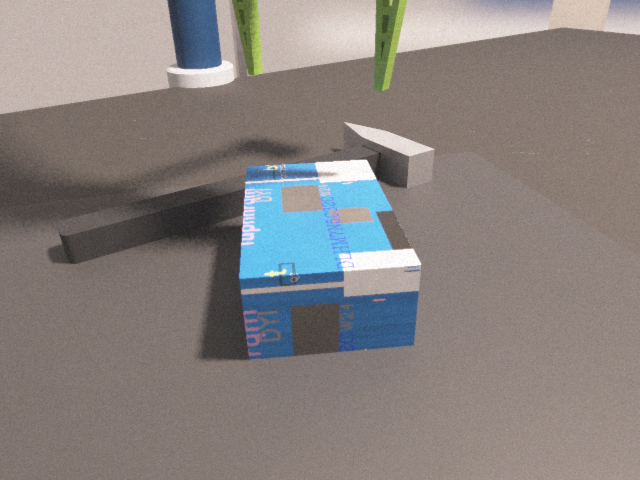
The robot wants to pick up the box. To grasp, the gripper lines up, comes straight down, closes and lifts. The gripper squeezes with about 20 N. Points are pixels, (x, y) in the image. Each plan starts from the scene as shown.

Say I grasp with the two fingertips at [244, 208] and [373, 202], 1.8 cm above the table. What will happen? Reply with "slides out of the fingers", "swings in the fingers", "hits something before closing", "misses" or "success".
success

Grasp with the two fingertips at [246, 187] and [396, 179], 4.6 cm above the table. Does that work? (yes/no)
no

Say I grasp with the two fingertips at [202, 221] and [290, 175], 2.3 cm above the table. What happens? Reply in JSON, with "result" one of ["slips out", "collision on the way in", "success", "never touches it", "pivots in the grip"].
{"result": "slips out"}

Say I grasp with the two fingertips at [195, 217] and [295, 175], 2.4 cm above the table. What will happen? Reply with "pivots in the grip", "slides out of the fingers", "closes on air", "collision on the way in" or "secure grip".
slides out of the fingers

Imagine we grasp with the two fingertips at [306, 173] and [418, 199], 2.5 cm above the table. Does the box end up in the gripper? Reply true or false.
false

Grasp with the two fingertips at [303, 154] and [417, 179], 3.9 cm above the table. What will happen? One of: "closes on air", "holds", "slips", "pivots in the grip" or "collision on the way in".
slips
